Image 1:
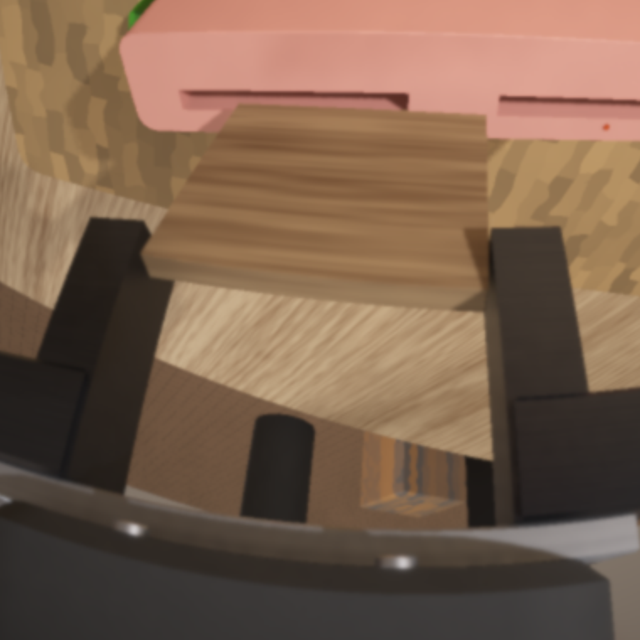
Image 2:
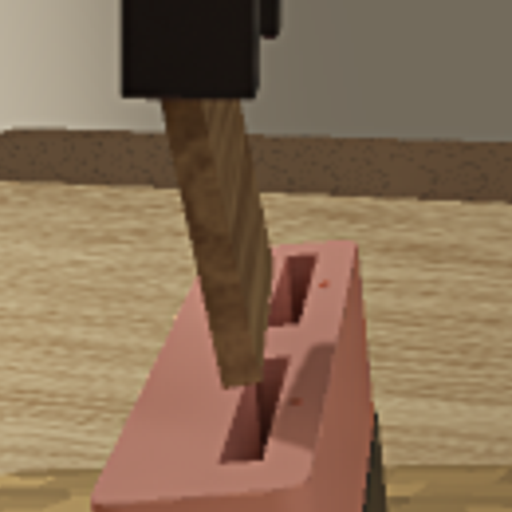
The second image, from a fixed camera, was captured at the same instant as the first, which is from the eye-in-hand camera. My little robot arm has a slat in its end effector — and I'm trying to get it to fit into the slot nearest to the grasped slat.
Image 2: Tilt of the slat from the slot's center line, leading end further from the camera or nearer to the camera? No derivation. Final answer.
further
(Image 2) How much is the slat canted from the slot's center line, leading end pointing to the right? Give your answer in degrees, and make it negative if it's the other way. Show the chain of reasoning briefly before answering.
Leading end at x=250, y=323
30 mm back along its center line: x=215, y=156
If it were straight, that would be at x=232, y=151
The difference has a component of 17.8 px to the left
At about 6.03 px/mm, that's 17.8 / 6.03 = 3.0 mm
Its rear end leans asin(3.0 / 30) = 6° that way, so its leading end points to the right
Answer: 6
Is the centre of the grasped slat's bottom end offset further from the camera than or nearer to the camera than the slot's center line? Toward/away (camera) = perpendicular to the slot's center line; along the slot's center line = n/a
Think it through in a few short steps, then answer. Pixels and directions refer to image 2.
Image 2: leading end at x=250, y=323, slot at x=257, y=406
Image 1: leading end at x=358, y=118, slot at x=289, y=101
Let g be the gap along the axis, d the offset away from image 2's camera, and s the offset to the right in image 2
s ≈ 0.3 mm
In image 2 it looks 14.1 mm out along the axis: 0.97 g + 0.26 d = 14.1
In image 1 it looks 17.7 mm across the axis (right is positive): 0.89 d + 0.45 s = 17.7
Solving: g = 9.2 mm, d = 19.7 mm
Answer: further
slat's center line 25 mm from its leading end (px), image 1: x=338, y=179
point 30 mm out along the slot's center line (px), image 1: x=266, y=176
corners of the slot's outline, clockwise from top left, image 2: x=252, y=359, x=290, y=356, x=262, y=460, x=217, y=464
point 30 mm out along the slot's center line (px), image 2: x=238, y=227
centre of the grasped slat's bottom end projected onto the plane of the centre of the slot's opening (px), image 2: x=256, y=376
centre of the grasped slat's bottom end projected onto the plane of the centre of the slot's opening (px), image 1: x=361, y=97
